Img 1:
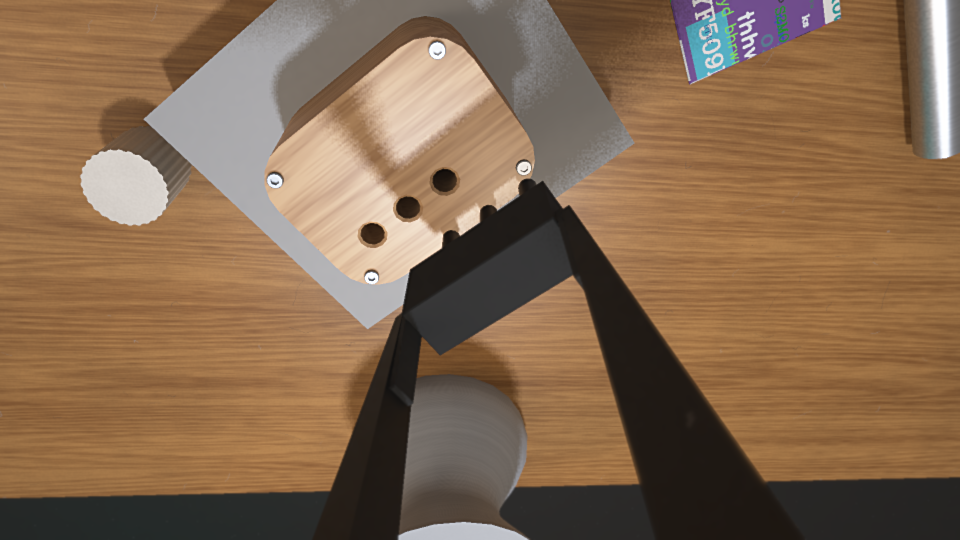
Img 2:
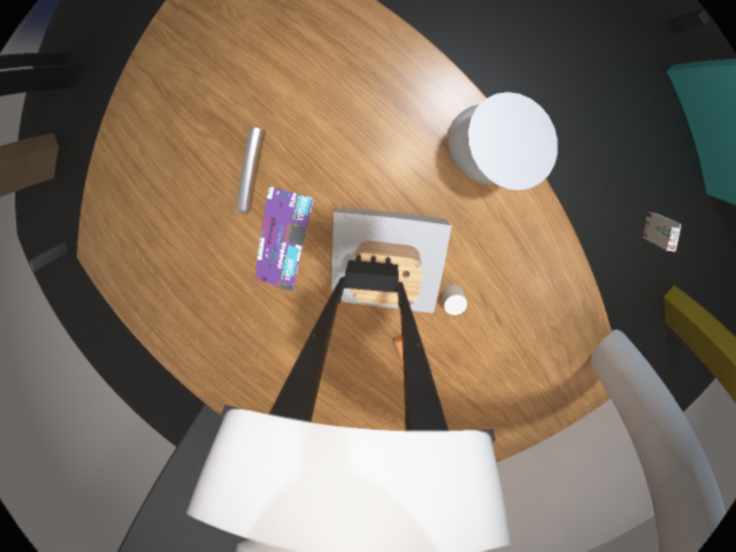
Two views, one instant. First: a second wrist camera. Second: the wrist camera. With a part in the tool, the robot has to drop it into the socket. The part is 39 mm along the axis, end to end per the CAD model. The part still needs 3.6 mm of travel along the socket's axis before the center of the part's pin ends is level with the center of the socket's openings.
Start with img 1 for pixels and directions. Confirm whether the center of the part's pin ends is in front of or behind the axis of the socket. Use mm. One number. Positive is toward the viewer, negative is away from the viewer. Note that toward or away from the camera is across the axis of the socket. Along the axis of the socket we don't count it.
-3
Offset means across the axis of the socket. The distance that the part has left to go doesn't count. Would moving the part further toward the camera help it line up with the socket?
Yes
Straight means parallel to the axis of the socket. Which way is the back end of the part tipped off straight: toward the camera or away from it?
The back end is tipped toward the camera.
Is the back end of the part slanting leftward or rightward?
It slants leftward.
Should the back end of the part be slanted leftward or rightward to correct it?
It should be slanted rightward.
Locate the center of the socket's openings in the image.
(408, 208)
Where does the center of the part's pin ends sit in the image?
(488, 213)
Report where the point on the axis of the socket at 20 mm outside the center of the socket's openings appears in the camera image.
(408, 244)
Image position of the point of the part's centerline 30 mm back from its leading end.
(491, 269)
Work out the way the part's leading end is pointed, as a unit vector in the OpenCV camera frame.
[0.00, -0.48, 0.88]
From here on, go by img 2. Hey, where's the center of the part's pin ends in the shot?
(373, 258)
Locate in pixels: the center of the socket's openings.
(391, 272)
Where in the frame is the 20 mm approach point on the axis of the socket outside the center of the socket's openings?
(390, 283)
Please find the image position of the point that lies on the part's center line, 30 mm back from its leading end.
(372, 276)
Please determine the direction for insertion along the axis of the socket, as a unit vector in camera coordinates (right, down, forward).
[0.12, -0.42, 0.90]
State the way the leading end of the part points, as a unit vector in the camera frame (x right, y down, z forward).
[0.06, -0.50, 0.87]
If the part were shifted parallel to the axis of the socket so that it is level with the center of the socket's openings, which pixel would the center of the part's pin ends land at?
(374, 256)
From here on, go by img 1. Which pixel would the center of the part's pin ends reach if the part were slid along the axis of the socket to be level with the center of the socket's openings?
(487, 207)
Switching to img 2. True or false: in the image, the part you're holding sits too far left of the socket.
True
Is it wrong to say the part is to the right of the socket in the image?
Yes
